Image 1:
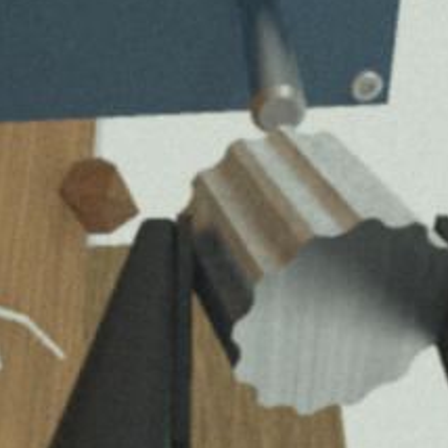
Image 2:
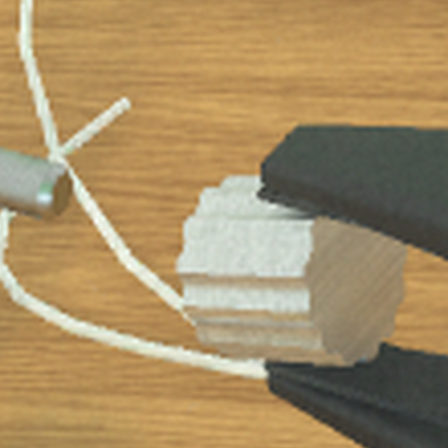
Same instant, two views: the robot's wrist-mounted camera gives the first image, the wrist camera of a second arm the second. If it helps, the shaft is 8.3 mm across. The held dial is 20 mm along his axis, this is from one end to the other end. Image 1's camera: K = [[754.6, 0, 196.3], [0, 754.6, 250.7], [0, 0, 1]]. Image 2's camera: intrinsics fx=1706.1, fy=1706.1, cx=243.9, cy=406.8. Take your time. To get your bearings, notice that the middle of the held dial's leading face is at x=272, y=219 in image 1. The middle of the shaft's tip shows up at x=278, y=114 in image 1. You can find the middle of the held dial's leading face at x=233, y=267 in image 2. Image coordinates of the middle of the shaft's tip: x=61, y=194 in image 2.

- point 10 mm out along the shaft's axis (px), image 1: x=285, y=150
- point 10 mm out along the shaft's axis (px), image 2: x=123, y=211
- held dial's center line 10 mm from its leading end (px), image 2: x=295, y=269
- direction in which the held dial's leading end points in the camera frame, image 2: [-0.80, -0.08, 0.59]
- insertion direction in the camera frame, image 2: [-0.89, -0.27, 0.37]
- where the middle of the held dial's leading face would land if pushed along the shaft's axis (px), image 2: x=58, y=219
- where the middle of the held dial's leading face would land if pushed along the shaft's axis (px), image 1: x=257, y=106
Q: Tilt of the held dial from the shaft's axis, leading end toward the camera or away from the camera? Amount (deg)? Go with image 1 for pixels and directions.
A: 0.9° away
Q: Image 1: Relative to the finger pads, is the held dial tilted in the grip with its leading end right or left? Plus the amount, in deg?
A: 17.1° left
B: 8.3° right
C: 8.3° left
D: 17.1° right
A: A
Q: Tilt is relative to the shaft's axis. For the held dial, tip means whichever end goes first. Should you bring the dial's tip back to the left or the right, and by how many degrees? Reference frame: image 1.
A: The right, 17.5°
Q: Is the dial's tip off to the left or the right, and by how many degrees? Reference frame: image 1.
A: The left, 17.5°
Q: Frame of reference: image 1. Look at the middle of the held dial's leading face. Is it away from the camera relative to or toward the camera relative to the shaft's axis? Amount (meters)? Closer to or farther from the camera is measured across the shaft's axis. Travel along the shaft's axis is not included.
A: 0.0020 m toward
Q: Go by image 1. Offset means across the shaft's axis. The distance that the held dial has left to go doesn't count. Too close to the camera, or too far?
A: Too close.
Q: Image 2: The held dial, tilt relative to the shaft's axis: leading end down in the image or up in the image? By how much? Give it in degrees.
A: 10.6° down
